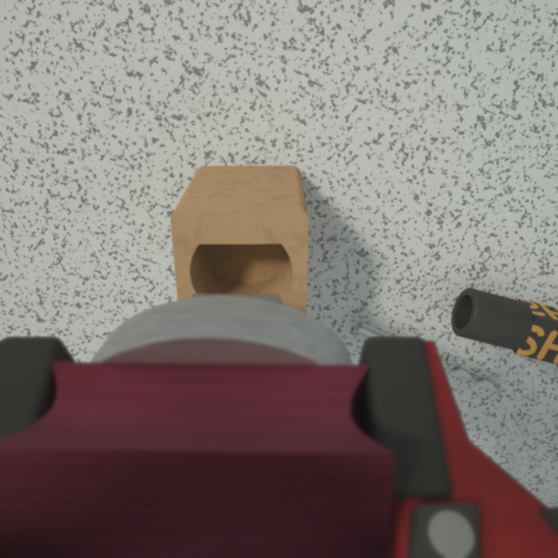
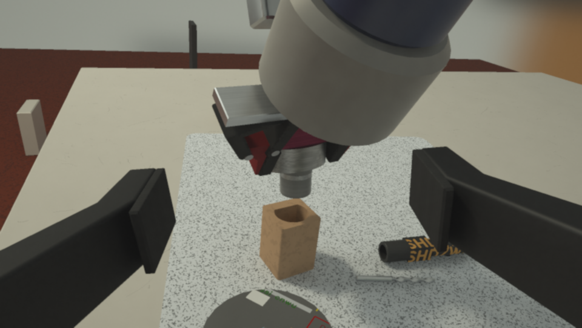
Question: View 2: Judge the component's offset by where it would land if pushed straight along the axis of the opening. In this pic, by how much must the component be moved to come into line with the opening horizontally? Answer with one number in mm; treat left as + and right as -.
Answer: +1.1 mm

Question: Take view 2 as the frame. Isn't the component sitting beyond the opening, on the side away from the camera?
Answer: No

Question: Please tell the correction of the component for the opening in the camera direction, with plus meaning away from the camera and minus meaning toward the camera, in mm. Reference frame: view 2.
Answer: +1.8 mm

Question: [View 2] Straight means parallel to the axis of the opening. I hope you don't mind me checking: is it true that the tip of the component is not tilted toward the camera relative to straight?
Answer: No

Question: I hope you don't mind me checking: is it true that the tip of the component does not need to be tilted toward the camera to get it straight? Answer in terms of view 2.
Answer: Yes

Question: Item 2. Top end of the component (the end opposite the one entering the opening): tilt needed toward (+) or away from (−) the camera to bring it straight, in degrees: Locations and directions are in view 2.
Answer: 4°

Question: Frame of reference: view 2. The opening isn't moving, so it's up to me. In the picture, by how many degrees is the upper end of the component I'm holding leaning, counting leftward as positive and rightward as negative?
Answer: 4°

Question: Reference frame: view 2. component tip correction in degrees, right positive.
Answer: -4

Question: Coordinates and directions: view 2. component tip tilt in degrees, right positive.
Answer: 4
